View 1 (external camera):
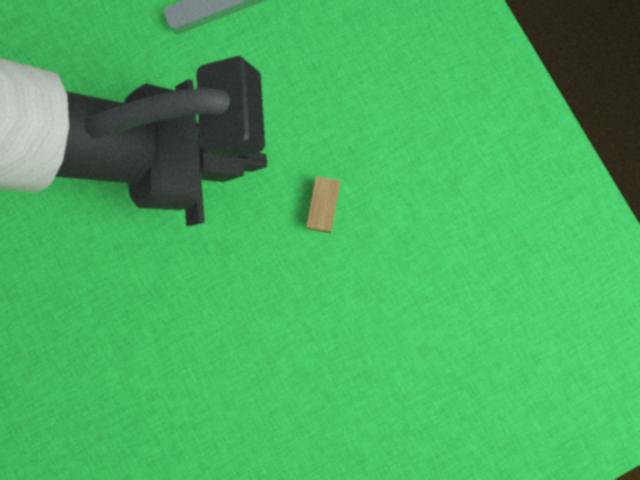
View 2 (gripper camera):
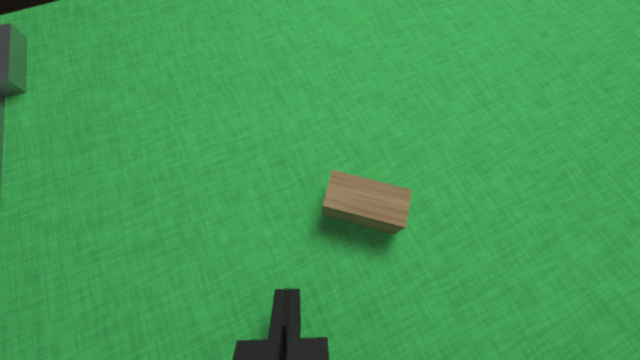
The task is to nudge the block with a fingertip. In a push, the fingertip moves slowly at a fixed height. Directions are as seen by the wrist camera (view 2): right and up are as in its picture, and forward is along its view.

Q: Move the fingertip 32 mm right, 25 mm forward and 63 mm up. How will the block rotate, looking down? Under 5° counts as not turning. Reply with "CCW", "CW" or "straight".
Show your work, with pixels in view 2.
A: The push goes from [288, 304] to [348, 176].
In view 2, it goes mostly up.
The center of mass is at [364, 202].
The push's line passes left of the center of mass.
Pushing up, left of the center of mass, turns it clockwise.
Answer: CW

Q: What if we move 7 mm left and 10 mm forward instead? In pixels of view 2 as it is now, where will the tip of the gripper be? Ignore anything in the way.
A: [277, 296]

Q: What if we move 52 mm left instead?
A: [182, 304]
